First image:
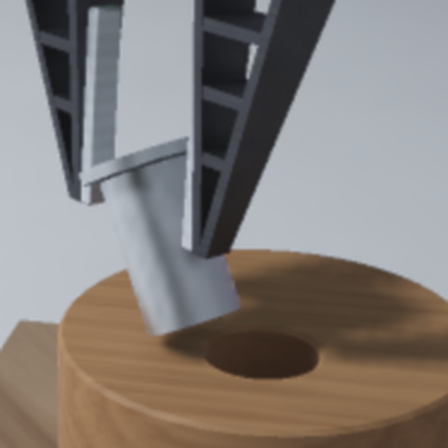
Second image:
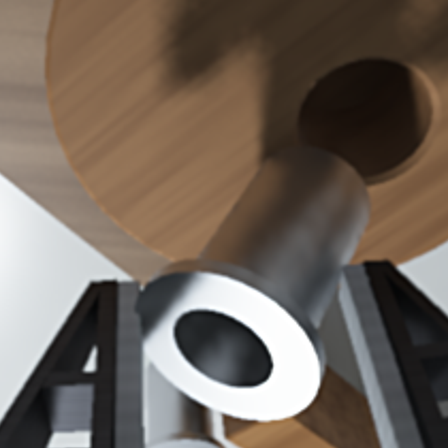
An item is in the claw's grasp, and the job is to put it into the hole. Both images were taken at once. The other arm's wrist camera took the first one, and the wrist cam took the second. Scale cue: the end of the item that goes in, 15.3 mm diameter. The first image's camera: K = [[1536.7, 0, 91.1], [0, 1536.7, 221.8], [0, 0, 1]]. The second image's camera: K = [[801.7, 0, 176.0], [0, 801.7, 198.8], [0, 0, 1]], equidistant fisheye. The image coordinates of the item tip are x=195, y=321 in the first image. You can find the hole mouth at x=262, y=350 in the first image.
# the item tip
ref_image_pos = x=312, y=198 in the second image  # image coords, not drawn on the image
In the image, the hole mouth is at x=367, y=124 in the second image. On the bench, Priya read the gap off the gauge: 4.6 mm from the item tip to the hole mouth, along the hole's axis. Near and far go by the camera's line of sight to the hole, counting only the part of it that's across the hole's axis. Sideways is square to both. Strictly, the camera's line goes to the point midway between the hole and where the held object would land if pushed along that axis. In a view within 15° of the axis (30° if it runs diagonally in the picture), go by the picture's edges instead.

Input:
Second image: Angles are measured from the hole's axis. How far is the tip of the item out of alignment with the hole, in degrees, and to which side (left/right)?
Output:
27.2 degrees, right
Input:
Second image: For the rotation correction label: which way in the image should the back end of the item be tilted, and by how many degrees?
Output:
Right, 27.2°
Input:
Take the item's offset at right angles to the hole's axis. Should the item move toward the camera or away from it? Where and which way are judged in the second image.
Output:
toward
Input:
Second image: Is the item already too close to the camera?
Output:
No
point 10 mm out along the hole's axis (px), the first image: x=264, y=293
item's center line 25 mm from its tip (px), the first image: x=146, y=171
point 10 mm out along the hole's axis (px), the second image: x=387, y=170
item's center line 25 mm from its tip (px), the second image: x=233, y=332
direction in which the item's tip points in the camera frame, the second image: [0.45, -0.56, 0.70]
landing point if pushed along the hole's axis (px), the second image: x=306, y=176
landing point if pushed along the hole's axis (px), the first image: x=194, y=347
